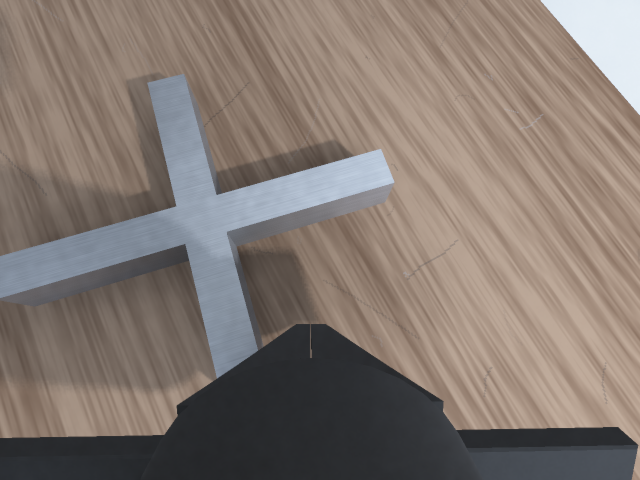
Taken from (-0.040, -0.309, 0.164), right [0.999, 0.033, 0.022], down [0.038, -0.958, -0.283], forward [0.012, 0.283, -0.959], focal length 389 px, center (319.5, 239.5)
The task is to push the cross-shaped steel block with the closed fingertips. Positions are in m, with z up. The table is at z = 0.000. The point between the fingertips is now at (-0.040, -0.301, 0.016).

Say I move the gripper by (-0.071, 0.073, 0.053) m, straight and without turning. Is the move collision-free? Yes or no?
Yes
